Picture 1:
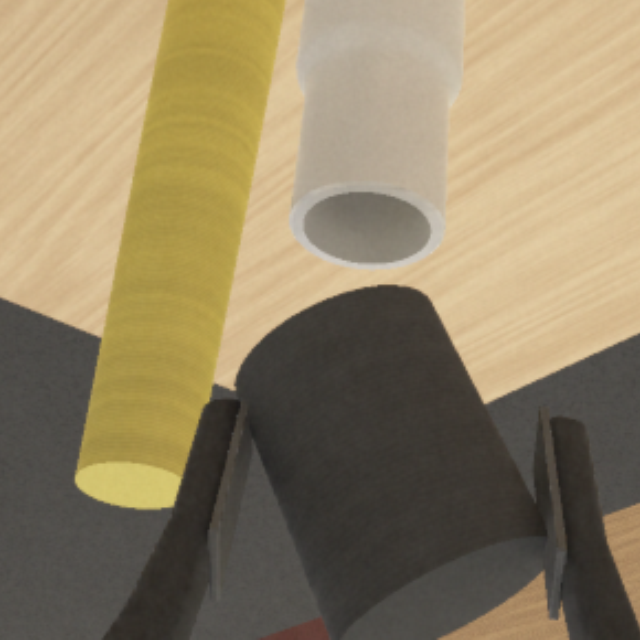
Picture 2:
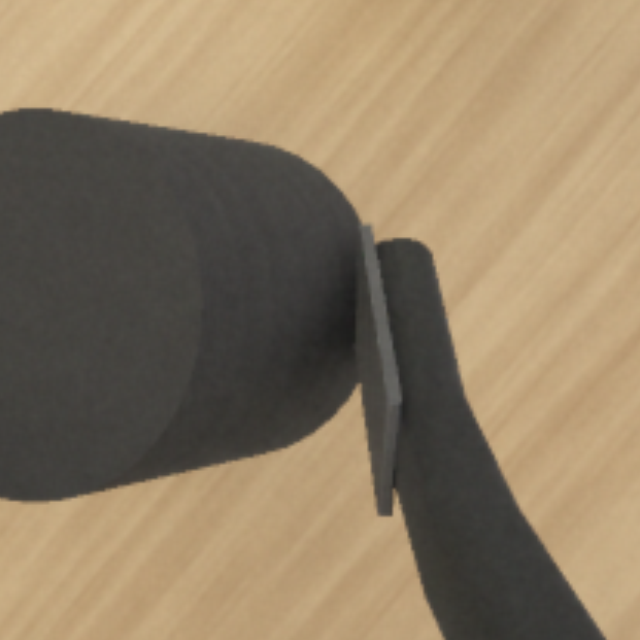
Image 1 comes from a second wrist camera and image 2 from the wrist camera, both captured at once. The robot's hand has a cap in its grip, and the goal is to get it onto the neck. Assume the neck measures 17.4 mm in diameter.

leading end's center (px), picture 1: [335, 348]
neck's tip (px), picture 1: [367, 229]
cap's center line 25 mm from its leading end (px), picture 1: [436, 573]
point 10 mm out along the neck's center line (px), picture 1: [360, 308]
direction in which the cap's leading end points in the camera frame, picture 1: [-0.41, -0.72, 0.56]
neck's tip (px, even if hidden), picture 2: [200, 295]
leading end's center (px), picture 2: [234, 296]
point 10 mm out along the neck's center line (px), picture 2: [201, 300]
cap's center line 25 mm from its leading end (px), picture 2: [50, 302]
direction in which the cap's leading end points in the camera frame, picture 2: [0.46, 0.09, 0.88]
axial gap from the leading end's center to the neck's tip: 14.7 mm
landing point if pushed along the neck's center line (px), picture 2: [229, 290]
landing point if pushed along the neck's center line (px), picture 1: [346, 230]

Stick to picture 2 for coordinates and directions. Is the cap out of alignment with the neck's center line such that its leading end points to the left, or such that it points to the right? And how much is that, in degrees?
right, 26 deg

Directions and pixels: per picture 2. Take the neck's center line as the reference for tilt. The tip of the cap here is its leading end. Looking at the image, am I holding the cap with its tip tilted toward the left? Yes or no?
No

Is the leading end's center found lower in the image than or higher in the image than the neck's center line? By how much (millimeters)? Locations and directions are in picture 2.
higher, 0.4 mm

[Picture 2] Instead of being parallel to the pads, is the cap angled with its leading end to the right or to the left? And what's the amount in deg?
right, 27 deg

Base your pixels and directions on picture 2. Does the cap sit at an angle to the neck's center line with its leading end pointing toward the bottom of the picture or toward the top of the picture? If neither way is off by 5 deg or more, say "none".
none

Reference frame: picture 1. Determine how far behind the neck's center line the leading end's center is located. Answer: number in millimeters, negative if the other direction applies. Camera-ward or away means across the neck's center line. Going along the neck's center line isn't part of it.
0.6
